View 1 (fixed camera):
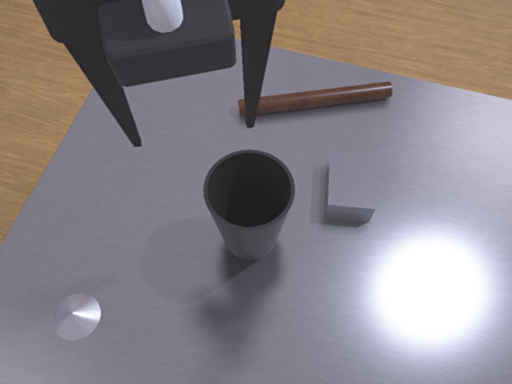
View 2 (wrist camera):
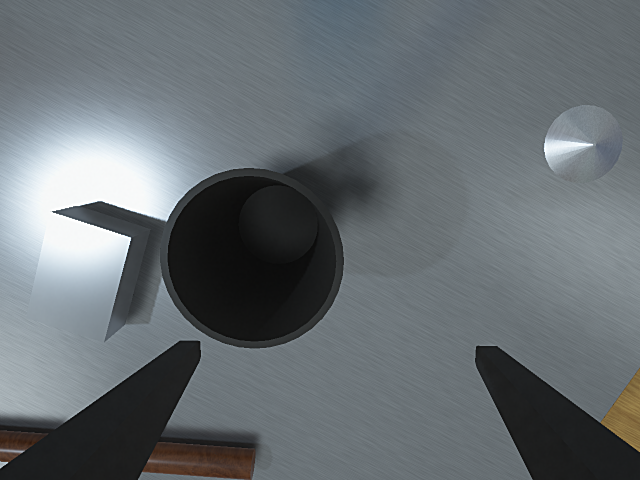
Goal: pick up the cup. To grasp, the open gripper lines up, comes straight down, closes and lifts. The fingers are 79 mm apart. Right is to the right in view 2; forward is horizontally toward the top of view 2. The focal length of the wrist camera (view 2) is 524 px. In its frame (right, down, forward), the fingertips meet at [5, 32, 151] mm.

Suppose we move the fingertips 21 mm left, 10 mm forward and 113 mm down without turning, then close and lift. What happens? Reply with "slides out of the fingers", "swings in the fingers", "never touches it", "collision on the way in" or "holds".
holds
